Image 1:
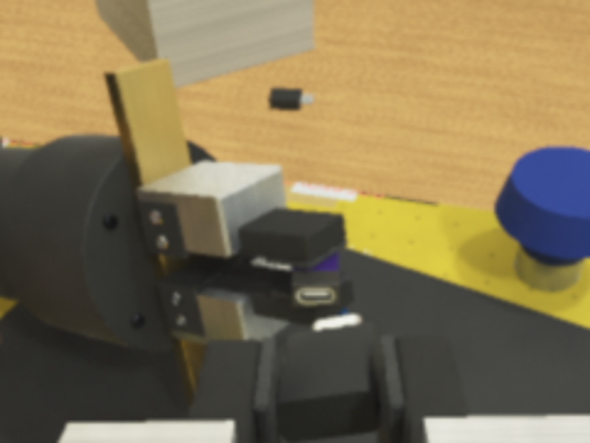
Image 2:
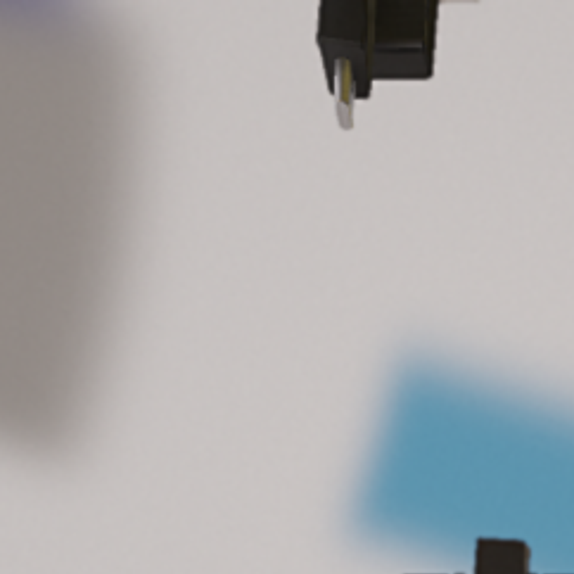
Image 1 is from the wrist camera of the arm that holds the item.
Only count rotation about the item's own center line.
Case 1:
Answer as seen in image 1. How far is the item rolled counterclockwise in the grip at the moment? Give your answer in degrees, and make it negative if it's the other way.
12

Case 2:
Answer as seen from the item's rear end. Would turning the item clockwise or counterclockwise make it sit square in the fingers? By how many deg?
Clockwise, 12 degrees

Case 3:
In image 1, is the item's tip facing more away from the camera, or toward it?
Away
